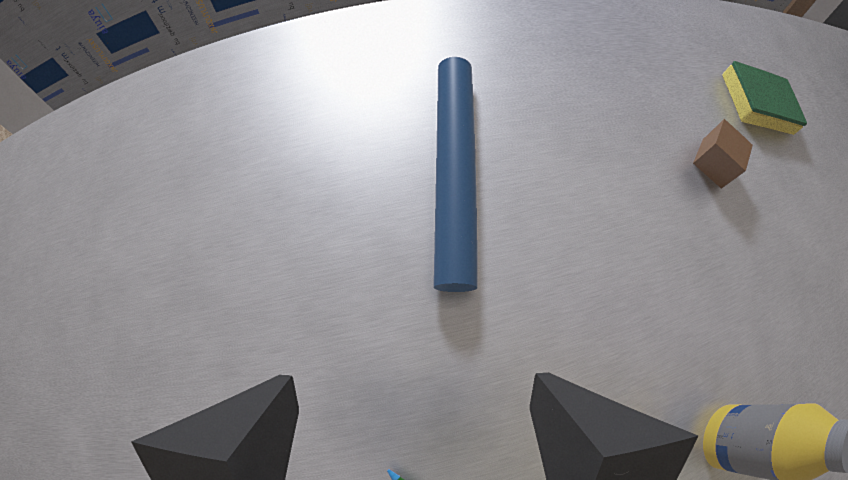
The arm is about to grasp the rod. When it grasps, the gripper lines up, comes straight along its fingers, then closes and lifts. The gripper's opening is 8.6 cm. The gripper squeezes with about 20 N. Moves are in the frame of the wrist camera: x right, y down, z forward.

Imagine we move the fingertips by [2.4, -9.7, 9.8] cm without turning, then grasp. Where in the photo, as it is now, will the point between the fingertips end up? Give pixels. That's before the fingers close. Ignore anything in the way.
[459, 168]

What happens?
The fingers miss it, and close on air.
